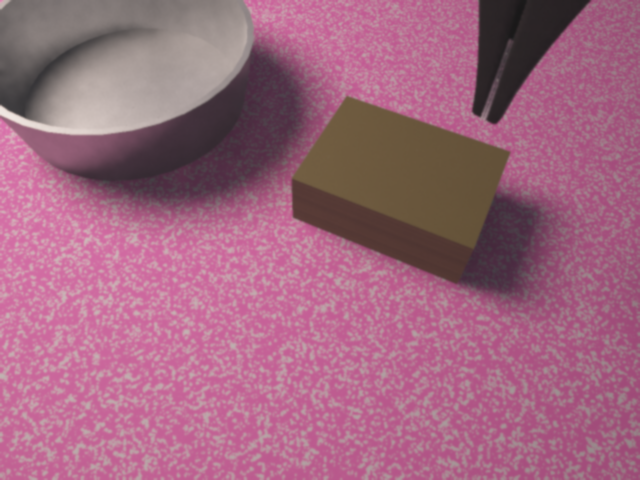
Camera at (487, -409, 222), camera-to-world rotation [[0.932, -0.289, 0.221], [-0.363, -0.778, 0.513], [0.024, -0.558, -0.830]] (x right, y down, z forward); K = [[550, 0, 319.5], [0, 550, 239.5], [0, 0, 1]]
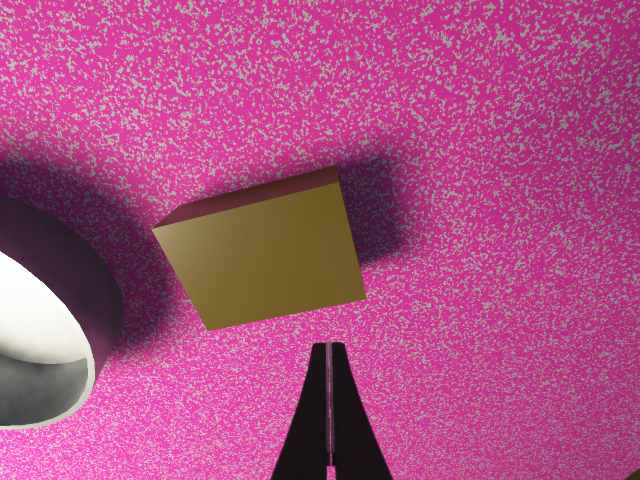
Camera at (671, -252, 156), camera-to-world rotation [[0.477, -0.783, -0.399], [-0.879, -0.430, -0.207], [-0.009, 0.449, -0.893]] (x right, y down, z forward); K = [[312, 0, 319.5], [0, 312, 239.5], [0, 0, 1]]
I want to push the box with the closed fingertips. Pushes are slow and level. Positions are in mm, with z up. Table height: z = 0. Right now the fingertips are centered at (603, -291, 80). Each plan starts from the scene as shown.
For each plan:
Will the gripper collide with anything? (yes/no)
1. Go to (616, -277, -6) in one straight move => yes
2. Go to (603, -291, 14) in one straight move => yes
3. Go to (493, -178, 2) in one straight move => yes
